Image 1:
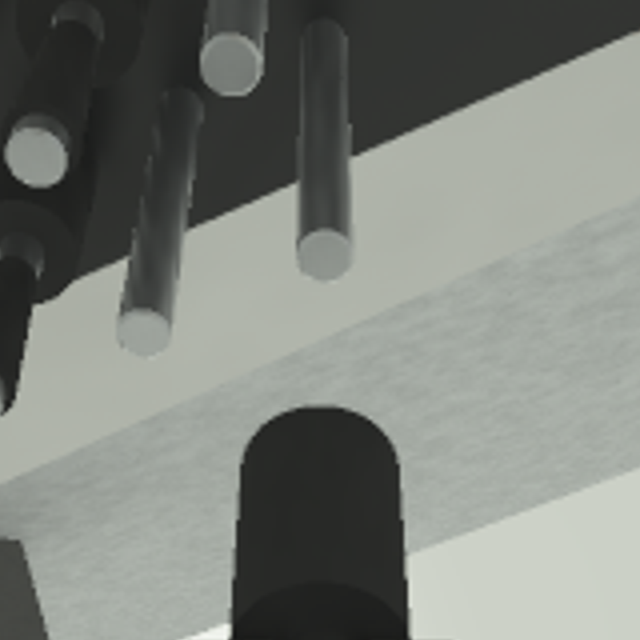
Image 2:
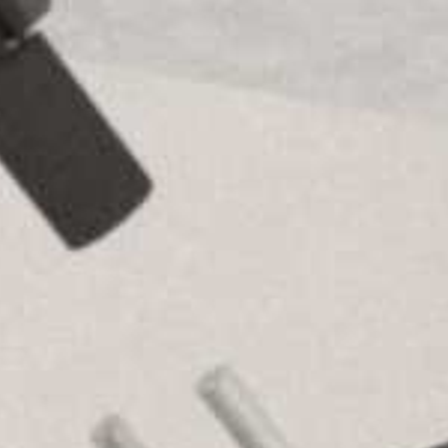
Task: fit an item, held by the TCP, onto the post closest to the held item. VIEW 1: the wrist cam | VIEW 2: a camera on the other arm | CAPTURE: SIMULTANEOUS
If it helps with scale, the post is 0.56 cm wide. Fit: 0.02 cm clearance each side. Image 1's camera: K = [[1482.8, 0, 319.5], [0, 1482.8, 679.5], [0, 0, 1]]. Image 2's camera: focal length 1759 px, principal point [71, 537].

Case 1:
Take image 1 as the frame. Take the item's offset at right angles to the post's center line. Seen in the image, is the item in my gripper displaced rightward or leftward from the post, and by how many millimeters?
Leftward, 0.6 mm
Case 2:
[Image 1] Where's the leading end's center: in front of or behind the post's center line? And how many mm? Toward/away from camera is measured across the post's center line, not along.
Behind, 6.0 mm
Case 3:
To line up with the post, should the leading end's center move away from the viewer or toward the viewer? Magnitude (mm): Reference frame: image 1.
Toward, 6.0 mm
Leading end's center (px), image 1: [319, 471]
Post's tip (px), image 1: [325, 258]
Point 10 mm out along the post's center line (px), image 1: [325, 310]
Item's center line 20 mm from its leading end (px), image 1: [319, 622]
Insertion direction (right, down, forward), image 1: [0.00, -0.68, 0.73]
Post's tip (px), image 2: [210, 376]
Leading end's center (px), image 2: [111, 216]
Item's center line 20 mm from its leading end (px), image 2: [14, 89]
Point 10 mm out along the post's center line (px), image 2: [167, 320]
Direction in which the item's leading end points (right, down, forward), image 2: [0.61, 0.72, 0.35]
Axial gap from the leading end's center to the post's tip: 27.0 mm
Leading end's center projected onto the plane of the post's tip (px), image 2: [233, 376]
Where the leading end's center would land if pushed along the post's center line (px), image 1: [319, 314]
